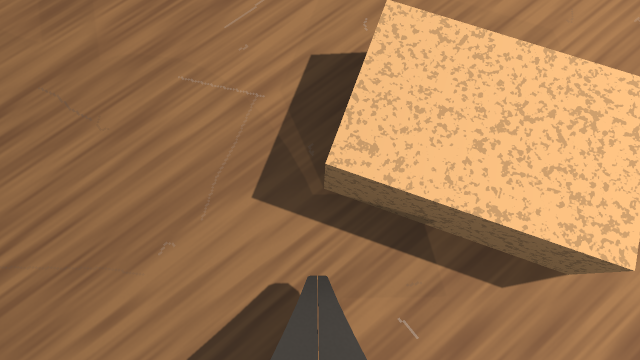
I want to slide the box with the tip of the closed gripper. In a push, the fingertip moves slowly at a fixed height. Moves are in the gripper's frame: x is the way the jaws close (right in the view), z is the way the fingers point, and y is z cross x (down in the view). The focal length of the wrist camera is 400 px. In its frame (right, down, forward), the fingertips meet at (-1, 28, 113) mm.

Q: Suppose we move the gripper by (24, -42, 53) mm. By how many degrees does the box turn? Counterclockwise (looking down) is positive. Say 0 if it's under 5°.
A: -42

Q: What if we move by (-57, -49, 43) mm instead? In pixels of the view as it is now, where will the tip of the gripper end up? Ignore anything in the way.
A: (123, 59)
